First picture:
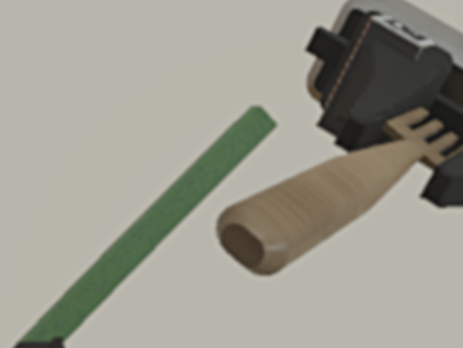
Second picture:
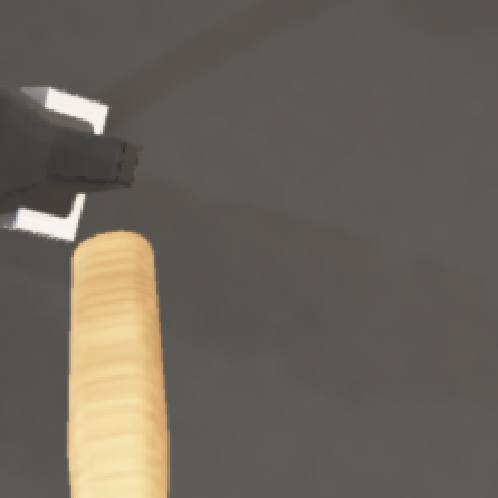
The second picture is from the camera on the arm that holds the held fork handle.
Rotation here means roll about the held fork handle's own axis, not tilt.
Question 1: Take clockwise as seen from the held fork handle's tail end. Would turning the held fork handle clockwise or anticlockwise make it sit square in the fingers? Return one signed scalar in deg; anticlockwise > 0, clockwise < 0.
-10
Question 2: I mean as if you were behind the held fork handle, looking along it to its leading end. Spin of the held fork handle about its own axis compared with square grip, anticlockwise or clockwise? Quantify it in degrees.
anticlockwise, 10°
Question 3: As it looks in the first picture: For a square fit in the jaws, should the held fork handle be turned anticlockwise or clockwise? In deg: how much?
anticlockwise, 10°
